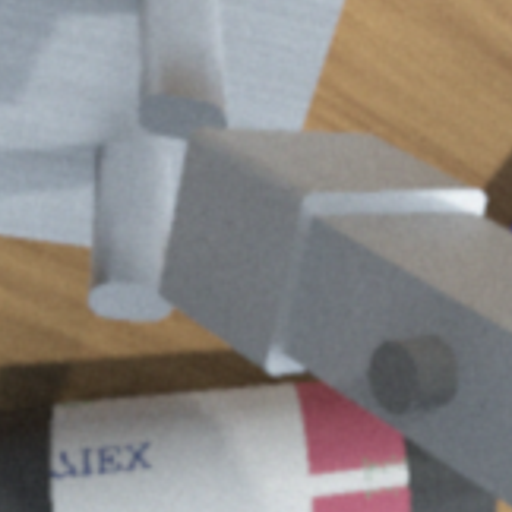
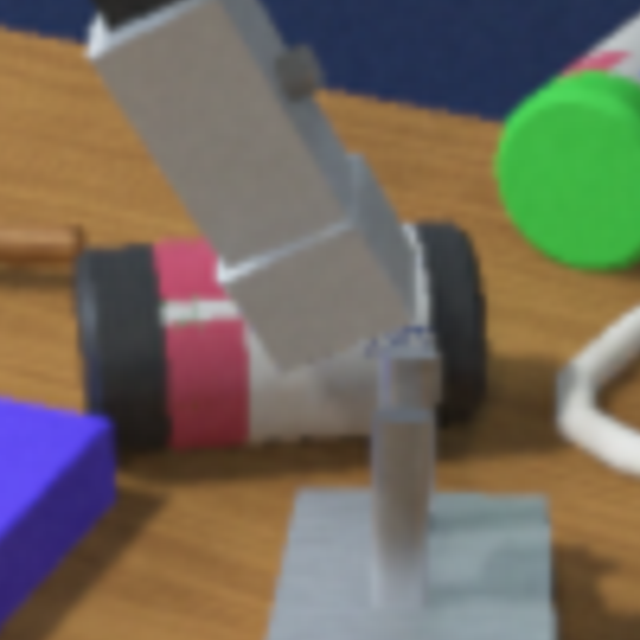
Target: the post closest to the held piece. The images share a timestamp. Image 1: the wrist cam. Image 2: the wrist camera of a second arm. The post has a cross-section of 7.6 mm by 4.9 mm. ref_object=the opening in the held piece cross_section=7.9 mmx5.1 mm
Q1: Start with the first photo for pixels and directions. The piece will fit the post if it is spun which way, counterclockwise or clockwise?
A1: counterclockwise
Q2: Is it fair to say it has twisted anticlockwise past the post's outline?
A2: No
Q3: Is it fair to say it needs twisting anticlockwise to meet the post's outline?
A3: Yes
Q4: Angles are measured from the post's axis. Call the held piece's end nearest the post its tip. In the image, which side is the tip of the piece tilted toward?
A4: Left
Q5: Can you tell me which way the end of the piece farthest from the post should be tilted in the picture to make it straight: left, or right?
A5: Left
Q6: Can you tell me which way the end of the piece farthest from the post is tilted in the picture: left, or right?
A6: Right
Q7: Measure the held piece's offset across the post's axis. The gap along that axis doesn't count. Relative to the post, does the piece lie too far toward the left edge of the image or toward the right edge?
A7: It lies too far toward the right edge.
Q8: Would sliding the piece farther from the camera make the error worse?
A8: Yes
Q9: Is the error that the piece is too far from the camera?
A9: Yes
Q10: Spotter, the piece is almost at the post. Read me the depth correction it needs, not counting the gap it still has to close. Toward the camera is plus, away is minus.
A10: +1.4 mm
